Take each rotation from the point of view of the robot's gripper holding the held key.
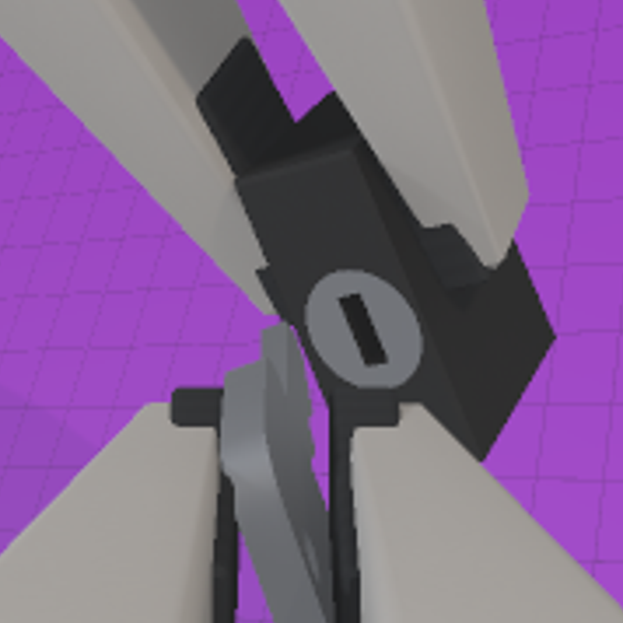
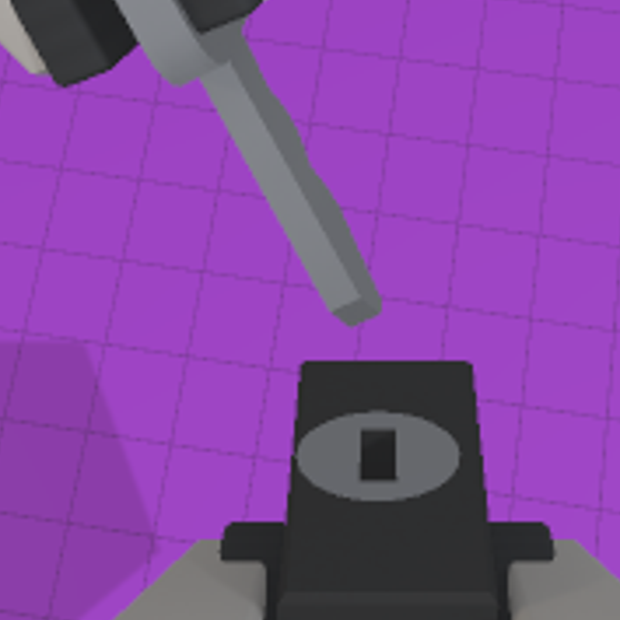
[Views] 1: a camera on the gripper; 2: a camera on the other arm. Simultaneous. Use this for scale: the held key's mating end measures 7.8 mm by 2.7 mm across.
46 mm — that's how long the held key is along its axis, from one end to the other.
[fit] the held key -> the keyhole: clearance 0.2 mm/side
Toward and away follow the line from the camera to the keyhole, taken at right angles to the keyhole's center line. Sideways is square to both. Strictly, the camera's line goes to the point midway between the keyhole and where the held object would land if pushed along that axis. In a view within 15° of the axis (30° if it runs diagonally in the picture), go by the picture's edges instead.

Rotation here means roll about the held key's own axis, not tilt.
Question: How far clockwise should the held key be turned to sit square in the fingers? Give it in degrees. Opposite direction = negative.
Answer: 20
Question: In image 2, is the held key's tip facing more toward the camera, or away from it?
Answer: Away
